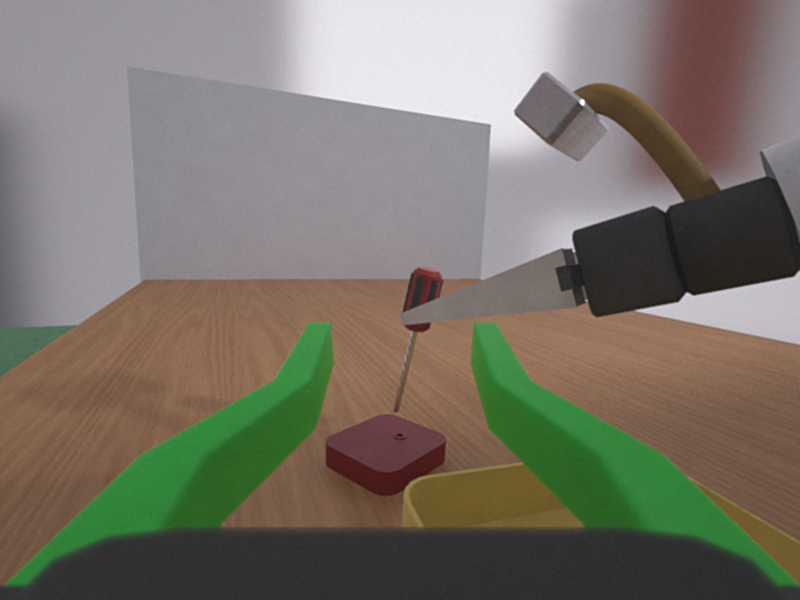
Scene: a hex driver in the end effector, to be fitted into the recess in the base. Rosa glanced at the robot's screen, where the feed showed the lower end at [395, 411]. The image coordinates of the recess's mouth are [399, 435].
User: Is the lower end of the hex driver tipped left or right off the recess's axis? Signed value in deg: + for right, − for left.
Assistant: -10.1
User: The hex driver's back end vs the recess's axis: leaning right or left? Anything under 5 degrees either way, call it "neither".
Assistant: Right
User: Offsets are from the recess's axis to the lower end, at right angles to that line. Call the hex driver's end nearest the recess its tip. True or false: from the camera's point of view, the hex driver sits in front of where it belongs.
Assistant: False
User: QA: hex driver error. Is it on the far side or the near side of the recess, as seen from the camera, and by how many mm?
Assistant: Far side, 3 mm
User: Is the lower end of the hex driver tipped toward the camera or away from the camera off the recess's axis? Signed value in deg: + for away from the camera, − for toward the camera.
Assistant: 4.7
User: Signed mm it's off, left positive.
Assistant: 4 mm
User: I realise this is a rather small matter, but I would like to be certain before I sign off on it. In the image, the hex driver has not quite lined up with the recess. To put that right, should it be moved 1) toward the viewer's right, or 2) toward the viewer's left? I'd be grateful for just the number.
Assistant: 1
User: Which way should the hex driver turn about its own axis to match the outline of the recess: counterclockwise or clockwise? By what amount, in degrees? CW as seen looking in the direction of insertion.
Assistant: Can't tell exactly from this view: somewhere between 37.0 degrees clockwise and 31.0 degrees counterclockwise. A closer look or another angle would help.
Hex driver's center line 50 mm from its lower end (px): [410, 348]
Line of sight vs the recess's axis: 63.8 degrees
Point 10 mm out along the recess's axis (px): [400, 422]
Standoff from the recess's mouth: 17 mm
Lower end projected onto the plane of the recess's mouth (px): [394, 432]
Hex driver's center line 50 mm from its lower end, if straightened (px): [398, 345]
